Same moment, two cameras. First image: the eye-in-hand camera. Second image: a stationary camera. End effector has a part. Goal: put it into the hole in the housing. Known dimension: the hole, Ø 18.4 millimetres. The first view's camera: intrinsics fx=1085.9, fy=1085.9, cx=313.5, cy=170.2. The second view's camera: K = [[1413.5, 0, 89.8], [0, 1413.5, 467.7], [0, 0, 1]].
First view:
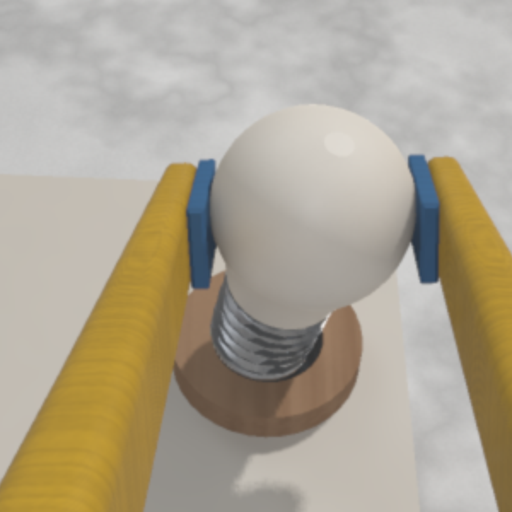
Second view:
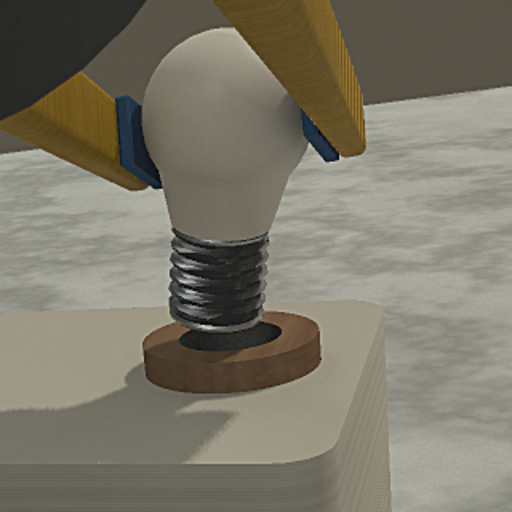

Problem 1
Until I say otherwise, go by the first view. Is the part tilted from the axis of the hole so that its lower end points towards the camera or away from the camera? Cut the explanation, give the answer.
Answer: away

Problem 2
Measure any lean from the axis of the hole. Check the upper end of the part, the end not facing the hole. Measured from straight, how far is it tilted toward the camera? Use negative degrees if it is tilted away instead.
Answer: 7°

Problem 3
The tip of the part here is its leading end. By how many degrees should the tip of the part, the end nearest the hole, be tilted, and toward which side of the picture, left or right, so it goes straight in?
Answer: 10° to the right

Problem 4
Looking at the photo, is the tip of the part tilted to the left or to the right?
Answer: To the left.

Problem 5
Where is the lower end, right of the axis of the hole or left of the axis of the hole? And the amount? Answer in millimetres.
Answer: 1 mm left

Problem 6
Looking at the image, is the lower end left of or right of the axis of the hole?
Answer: left

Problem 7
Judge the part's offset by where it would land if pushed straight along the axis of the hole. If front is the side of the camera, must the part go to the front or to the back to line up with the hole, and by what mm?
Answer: To the back, 4 mm.

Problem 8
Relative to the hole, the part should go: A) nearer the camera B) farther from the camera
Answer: B

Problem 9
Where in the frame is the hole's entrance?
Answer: (267,335)

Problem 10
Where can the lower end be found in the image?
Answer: (260,335)

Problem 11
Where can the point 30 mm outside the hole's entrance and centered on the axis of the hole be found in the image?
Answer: (277,209)

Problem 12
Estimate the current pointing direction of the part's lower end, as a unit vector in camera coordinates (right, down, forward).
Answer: [-0.24, 0.60, 0.76]

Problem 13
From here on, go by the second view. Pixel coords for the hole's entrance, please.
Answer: (230,335)

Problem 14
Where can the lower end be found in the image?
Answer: (215,314)

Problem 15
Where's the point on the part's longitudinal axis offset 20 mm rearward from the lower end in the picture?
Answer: (222,205)

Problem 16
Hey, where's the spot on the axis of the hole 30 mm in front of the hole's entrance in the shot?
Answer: (216,166)

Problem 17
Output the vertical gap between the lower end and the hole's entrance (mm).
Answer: 5

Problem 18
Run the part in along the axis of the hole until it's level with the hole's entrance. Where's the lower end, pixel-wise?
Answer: (218,341)

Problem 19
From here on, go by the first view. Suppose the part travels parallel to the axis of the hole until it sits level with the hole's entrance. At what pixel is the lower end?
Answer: (259,353)

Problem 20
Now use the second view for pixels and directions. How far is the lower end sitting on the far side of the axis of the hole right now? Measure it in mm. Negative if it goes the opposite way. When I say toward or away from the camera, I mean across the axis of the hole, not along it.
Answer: -3

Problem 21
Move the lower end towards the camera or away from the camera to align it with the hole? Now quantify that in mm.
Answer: 3 mm away
